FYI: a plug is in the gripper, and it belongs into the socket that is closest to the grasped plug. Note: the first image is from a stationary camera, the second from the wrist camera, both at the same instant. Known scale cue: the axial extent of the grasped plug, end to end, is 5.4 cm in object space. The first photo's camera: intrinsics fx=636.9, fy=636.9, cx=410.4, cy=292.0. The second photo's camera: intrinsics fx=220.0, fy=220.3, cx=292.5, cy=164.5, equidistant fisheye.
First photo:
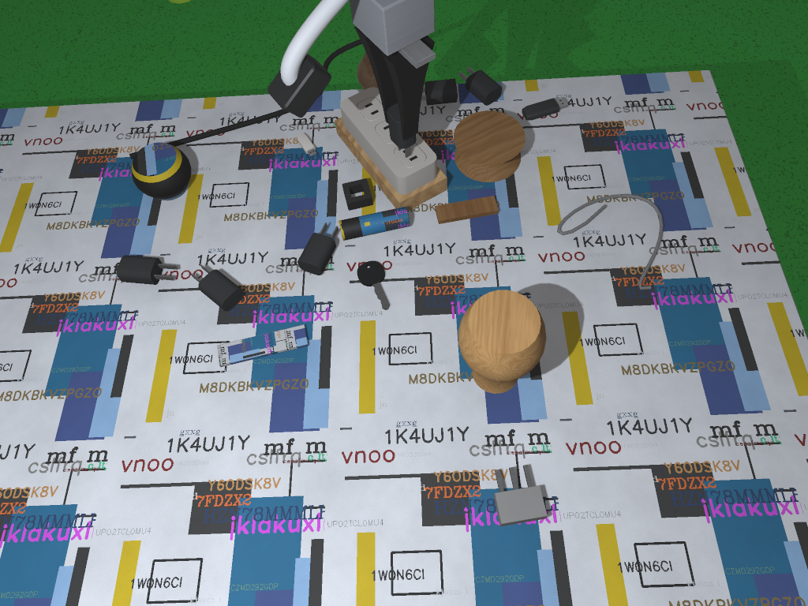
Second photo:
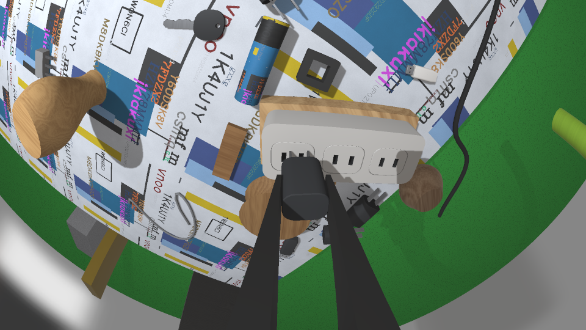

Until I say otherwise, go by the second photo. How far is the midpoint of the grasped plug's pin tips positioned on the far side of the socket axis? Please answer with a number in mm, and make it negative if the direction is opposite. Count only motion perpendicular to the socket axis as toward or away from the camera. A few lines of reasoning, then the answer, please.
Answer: The second photo: leading end at [299, 154], socket at [292, 157]
The first photo: leading end at [404, 152], socket at [410, 154]
Let g be the gap along the axis, d the offset away from the second photo's camera, and s the offset to the right in the second photo
s ≈ 4.9 mm
In the second photo it looks -2.5 mm out along the axis: 0.55 g + 0.84 d - 0.02 s = -2.5
In the first photo it looks -5.3 mm across the axis (right is positive): 0.83 d - 0.56 s = -5.3
Solving: g = 0.3 mm, d = -3.1 mm
Final answer: -3.1

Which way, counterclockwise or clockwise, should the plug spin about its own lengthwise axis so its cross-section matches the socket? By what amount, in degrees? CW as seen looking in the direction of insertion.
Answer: clockwise, 3°

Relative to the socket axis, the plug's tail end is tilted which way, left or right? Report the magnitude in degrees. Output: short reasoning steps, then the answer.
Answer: Leading end at [299, 154]
50 mm back along its center line: [305, 202]
If it were straight, that would be at [301, 203]
The difference has a component of 3.9 px right
At about 1.82 px/mm, that's 3.9 / 1.82 = 2.1 mm
Its tail end leans asin(2.1 / 50) = 2° that way, so its leading end points left
Final answer: right, 2°

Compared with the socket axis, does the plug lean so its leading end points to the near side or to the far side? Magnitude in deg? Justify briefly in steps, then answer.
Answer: If it were straight, the plug would be seen about 32° from end-on
It's seen about 32° from end-on
Its tail end leans 32 - 32 = 0°
Final answer: 0°

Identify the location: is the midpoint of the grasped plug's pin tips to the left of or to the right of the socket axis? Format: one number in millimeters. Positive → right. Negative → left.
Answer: 4.9

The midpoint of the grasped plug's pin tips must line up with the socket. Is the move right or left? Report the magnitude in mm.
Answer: left, 4.9 mm
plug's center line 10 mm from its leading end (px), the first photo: [404, 145]
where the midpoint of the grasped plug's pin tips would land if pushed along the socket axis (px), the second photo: [299, 153]
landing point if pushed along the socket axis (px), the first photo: [404, 152]
